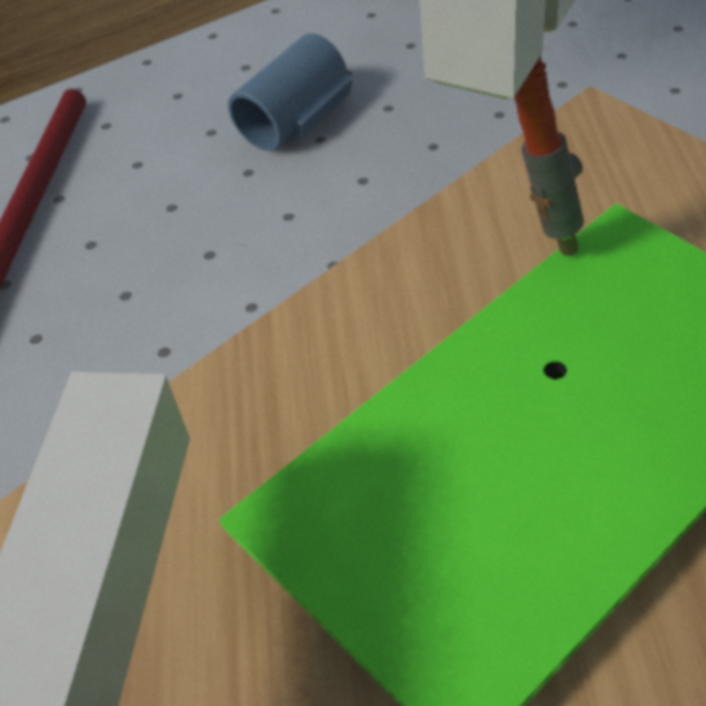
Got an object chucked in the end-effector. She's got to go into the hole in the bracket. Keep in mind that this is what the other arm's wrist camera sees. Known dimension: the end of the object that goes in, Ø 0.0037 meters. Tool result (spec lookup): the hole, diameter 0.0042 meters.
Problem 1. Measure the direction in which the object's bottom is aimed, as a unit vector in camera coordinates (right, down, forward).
[0.28, 0.62, 0.73]
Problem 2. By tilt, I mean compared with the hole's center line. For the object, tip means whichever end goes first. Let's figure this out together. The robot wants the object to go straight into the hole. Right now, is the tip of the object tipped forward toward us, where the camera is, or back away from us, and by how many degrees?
Forward toward us, 3 degrees.
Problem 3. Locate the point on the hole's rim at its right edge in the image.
(567, 370)
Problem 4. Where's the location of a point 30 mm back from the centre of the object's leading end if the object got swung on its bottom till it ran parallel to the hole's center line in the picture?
(578, 112)
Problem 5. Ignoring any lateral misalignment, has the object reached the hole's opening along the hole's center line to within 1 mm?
Yes
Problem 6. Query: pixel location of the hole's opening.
(555, 370)
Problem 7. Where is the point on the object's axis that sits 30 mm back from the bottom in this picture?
(535, 111)
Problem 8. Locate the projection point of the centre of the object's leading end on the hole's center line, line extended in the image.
(555, 366)
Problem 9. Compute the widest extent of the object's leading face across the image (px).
19 px
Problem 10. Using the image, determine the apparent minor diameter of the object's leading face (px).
12 px
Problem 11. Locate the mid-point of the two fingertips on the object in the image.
(506, 43)
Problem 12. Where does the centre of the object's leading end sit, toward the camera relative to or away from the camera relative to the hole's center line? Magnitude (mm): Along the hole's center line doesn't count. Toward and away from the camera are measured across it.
Away, 28.9 mm
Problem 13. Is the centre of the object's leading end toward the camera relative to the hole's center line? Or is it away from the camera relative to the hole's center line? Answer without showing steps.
Away
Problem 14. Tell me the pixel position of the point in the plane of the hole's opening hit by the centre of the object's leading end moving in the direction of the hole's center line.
(569, 253)
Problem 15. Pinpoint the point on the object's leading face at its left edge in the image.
(559, 251)
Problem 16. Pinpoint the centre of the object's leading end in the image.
(569, 249)
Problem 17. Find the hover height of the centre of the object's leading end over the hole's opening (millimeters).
1.0 mm
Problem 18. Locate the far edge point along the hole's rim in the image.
(555, 361)
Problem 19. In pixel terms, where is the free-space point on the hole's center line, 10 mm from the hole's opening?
(557, 331)
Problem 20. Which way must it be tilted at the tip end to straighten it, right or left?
left
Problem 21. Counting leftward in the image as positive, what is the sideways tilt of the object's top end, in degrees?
14°
